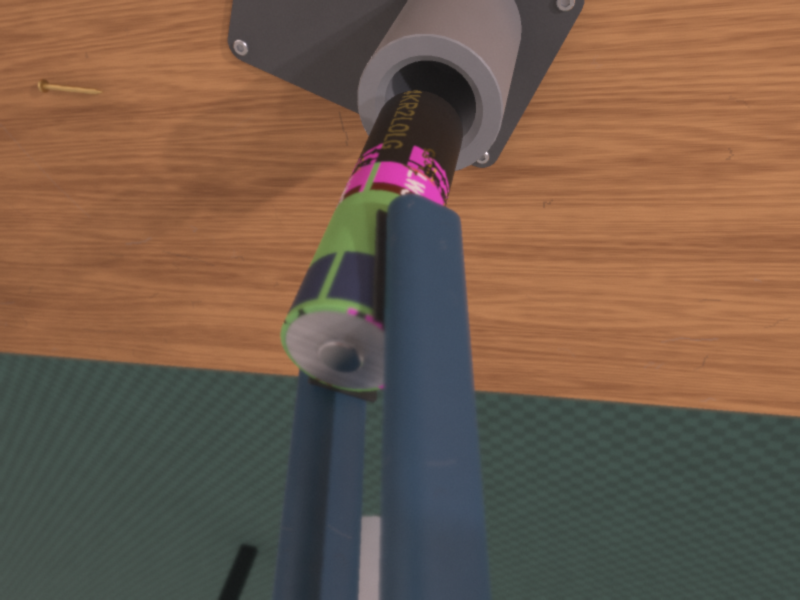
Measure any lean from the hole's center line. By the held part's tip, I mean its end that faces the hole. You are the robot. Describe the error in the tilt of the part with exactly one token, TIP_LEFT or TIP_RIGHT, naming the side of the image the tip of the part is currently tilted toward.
TIP_LEFT

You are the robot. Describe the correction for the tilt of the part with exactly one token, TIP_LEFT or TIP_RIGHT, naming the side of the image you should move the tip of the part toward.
TIP_RIGHT

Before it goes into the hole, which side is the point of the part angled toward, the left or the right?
It's angled toward the left.
